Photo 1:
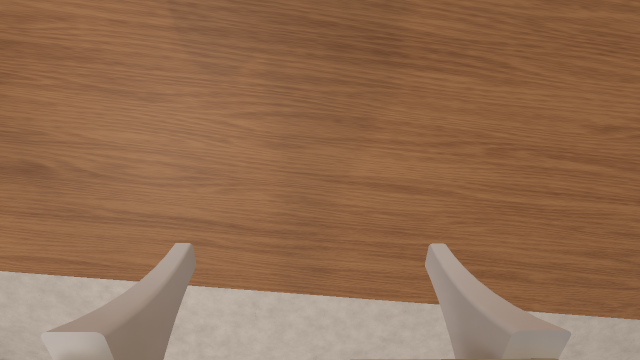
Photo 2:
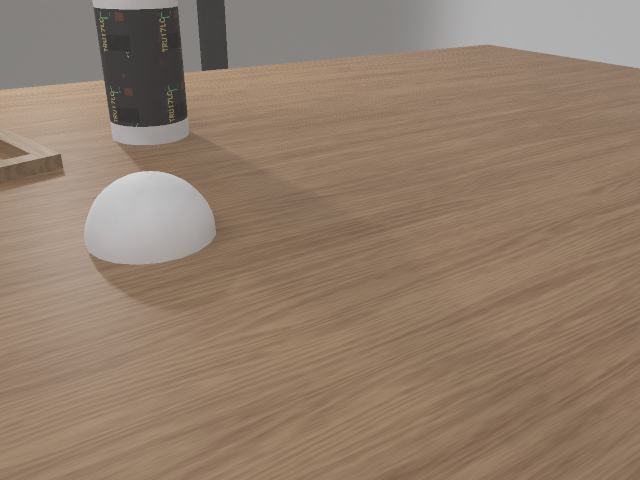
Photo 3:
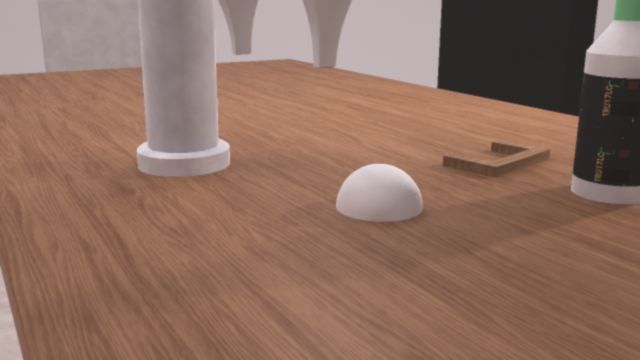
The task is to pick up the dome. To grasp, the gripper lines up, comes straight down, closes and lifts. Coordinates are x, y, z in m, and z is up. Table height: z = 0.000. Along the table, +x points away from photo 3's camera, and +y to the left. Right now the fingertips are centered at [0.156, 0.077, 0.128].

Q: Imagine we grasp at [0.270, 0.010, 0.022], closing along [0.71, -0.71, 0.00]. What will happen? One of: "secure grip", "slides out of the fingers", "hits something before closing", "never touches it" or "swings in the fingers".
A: slides out of the fingers
